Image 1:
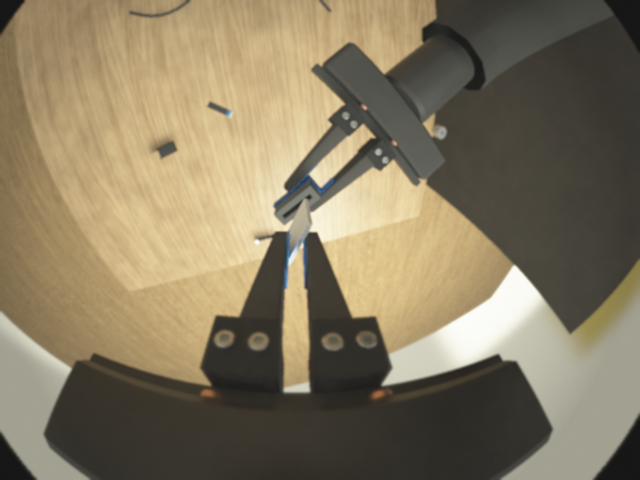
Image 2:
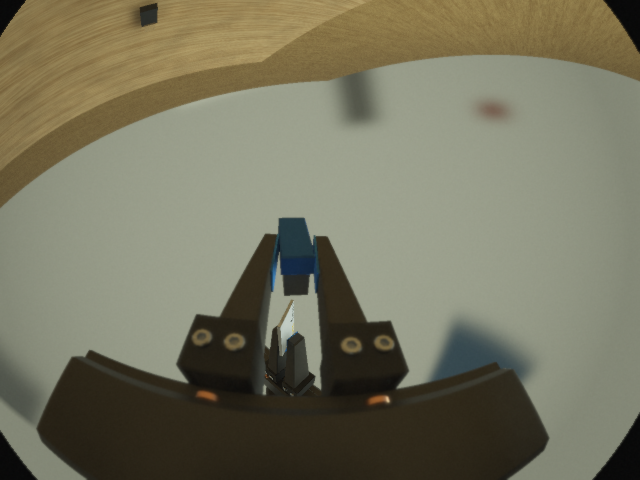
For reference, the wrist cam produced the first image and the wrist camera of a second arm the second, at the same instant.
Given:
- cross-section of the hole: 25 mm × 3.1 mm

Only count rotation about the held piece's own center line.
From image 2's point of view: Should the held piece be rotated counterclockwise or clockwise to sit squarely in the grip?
clockwise
